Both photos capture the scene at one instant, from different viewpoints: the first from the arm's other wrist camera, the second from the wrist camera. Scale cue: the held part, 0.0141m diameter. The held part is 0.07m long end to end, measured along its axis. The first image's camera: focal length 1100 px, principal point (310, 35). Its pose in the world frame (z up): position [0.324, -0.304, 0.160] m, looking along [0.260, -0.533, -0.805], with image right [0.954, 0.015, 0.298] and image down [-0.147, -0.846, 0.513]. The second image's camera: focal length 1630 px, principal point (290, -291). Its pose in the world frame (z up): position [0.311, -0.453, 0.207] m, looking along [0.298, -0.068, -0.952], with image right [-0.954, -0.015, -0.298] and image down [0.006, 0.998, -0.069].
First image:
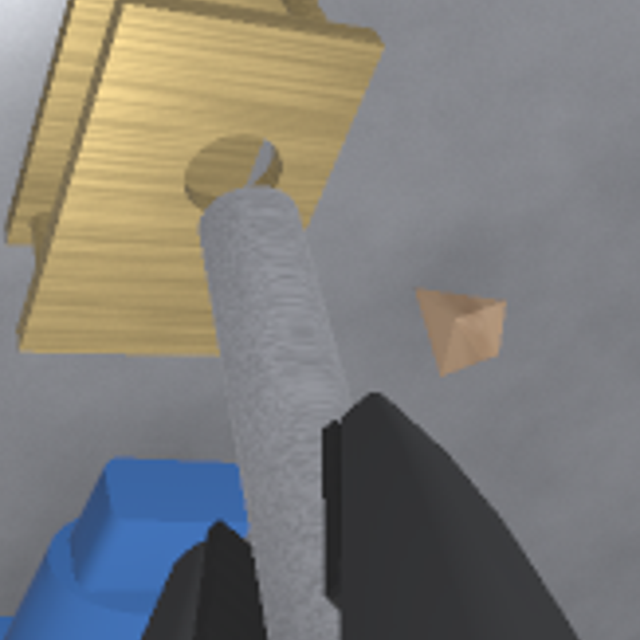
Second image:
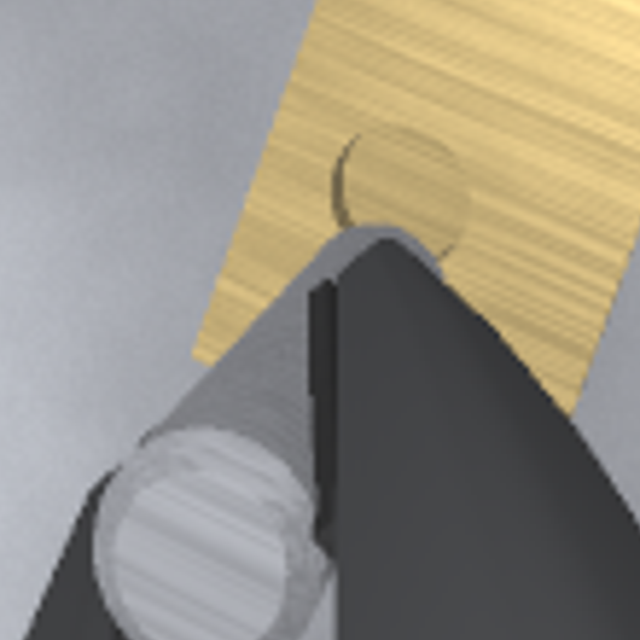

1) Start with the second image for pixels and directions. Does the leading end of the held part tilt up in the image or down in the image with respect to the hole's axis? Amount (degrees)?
down, 3 degrees
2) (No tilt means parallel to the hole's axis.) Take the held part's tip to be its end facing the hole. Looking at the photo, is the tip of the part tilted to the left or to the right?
To the left.
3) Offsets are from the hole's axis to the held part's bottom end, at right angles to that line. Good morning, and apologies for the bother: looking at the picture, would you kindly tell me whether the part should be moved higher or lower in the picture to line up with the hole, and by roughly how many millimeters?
Higher, by 5.9 mm
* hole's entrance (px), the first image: (233, 175)
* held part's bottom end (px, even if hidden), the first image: (247, 214)
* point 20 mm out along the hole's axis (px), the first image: (268, 263)
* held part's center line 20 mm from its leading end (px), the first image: (272, 326)
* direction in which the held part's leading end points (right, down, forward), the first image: [-0.20, -0.57, 0.80]
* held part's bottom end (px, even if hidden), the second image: (379, 292)
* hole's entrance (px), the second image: (399, 196)
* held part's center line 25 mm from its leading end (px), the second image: (335, 359)
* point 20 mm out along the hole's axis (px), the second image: (351, 240)
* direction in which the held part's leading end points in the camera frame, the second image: [0.20, 0.12, 0.97]
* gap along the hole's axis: 15.7 mm
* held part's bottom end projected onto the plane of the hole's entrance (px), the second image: (415, 253)
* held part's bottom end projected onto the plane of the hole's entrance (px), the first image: (220, 147)
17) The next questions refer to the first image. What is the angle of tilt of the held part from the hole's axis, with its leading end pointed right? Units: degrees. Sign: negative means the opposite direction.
6
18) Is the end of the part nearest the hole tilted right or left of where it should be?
right
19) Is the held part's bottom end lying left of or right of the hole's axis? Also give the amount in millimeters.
left, 0.2 mm
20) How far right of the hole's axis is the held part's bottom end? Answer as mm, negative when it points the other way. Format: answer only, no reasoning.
-0.2
